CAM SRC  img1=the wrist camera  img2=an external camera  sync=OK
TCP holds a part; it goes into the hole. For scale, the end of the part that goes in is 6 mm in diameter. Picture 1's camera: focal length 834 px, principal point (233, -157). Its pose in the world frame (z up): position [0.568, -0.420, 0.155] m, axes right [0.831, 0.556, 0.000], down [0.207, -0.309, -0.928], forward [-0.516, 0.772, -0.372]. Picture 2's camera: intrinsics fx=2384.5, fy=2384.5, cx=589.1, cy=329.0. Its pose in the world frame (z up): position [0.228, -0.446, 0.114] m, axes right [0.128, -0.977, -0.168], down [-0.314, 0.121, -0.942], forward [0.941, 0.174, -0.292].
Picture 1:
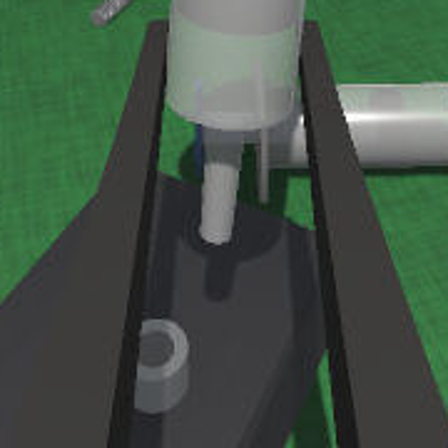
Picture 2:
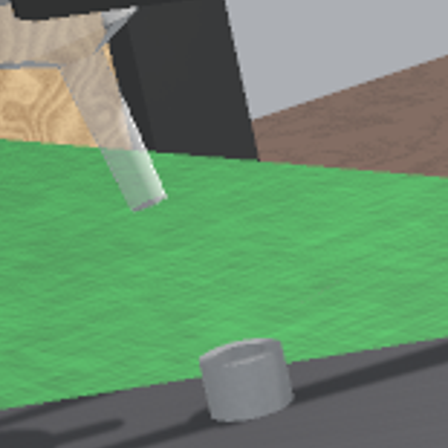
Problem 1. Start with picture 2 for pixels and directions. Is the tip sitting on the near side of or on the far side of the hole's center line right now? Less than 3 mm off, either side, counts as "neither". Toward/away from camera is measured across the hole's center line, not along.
Far side
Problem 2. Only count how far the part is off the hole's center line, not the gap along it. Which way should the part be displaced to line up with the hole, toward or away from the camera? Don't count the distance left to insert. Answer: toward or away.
toward
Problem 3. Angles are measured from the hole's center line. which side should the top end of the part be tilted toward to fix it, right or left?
right
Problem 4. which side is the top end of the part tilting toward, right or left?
left
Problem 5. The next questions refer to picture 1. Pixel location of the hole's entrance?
(154, 348)
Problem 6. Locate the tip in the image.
(215, 233)
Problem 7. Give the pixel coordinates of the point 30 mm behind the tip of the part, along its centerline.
(232, 55)
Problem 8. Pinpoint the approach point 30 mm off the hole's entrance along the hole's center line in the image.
(147, 205)
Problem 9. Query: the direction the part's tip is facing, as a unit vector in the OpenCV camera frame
[-0.09, 0.98, 0.18]
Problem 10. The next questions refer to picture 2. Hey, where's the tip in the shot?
(149, 203)
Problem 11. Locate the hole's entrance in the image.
(240, 352)
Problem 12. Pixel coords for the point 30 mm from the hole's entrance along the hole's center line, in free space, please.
(188, 123)
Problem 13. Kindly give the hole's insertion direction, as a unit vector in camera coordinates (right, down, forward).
[0.17, 0.94, 0.29]
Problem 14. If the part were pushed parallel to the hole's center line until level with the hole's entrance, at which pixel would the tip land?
(182, 347)
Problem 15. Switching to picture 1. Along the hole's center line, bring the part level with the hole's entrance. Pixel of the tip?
(216, 321)
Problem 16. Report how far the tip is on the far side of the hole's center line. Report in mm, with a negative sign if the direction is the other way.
4
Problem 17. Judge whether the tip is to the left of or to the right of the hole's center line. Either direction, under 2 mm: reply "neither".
Right
